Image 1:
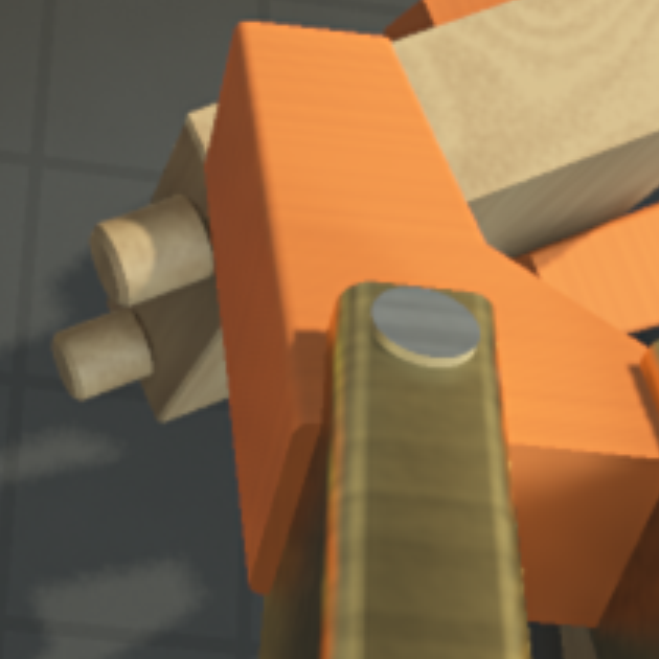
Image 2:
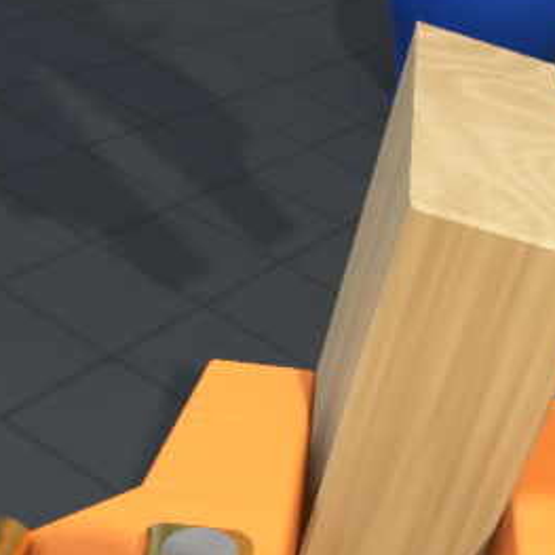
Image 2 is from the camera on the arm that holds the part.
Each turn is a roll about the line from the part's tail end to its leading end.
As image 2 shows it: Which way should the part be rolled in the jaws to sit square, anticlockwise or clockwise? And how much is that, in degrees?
Anticlockwise, 10°

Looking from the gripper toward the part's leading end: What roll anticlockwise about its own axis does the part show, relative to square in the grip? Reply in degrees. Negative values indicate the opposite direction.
-10

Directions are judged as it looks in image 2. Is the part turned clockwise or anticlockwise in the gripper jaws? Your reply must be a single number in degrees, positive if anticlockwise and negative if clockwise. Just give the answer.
-10
